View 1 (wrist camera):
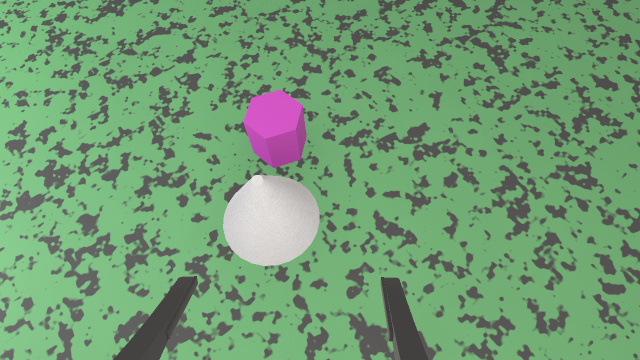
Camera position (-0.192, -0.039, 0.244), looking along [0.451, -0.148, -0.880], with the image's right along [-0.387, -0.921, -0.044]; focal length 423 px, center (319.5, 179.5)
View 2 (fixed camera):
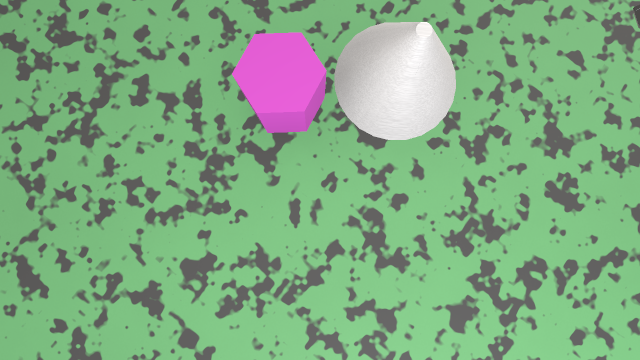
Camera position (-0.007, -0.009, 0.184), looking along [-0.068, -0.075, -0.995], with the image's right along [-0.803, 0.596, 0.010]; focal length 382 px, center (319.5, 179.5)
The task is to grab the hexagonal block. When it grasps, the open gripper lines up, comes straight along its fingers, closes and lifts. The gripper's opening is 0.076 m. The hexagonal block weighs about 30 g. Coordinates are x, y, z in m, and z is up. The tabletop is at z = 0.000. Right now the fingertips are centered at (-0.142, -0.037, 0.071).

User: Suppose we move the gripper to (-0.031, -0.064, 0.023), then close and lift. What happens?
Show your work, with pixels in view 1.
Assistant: Open fingertips: (215, 126) and (333, 124)
Their height above the table: 0.023 m
Way in: clear.
The fingers overlap it by 0.021 m from their tips.
Width at the pads: 0.034 m
Once gripped, the pads press on it about 5° from head-on.
Weight: about 30 g
Center of mass: (276, 129)
The pads can hold that.
Answer: It's held firmly, and lifts cleanly.

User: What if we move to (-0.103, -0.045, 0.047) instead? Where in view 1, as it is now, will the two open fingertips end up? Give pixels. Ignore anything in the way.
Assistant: (206, 218) and (354, 217)

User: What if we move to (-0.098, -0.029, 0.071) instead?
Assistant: (155, 201) and (320, 200)

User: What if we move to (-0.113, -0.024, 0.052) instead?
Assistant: (168, 247) and (325, 247)
